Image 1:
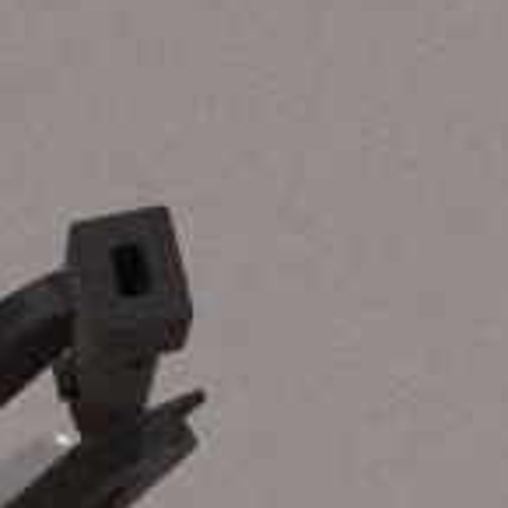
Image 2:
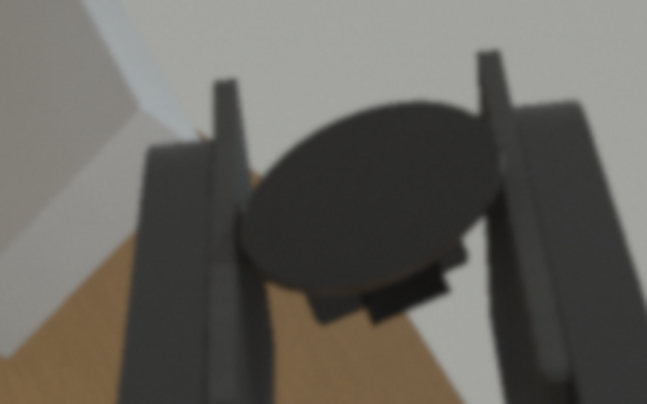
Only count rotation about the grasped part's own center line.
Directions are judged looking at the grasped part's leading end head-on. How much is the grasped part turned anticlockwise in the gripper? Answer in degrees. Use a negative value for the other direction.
-18.0
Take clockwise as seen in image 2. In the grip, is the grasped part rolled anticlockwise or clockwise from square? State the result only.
anticlockwise
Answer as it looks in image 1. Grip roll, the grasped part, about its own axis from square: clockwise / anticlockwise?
clockwise
